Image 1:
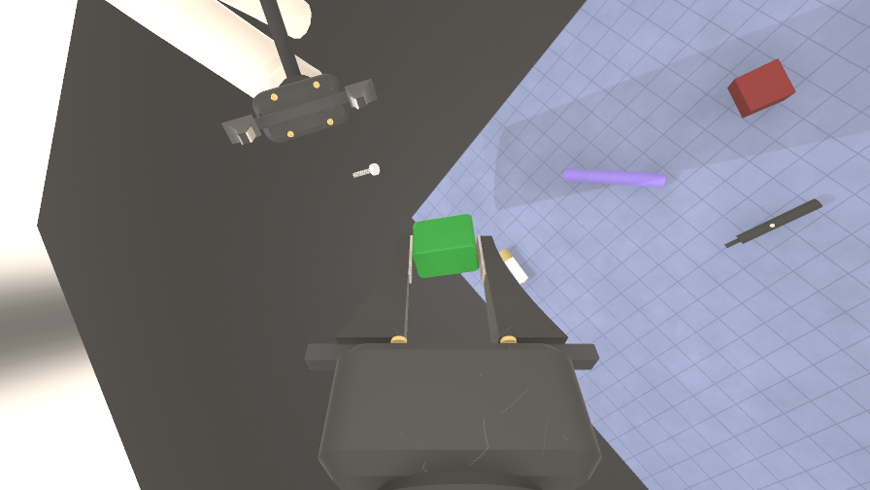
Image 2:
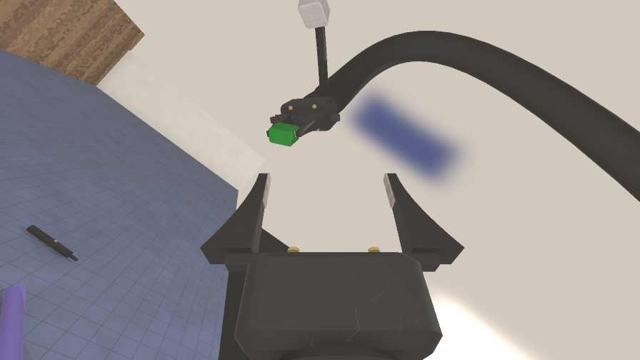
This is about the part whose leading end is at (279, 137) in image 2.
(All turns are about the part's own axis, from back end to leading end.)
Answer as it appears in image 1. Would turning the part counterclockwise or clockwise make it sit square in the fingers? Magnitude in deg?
12° clockwise
